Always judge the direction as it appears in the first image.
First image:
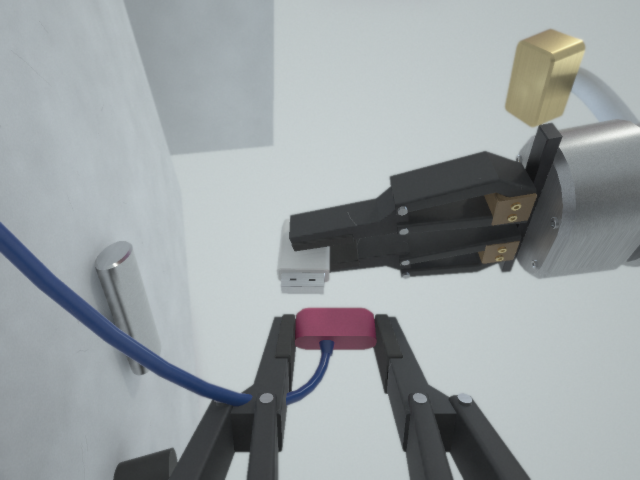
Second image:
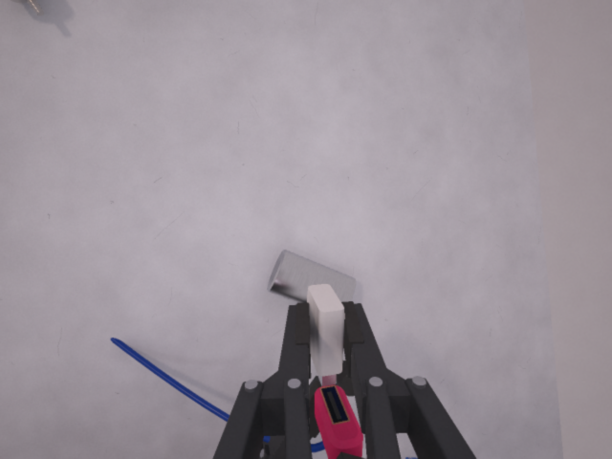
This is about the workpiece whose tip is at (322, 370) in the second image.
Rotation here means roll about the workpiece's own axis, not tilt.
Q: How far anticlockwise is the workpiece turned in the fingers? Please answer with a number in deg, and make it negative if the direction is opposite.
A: -13
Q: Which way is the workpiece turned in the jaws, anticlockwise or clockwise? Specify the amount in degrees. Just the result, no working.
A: Clockwise, 13°
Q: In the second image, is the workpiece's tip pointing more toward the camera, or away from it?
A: Away
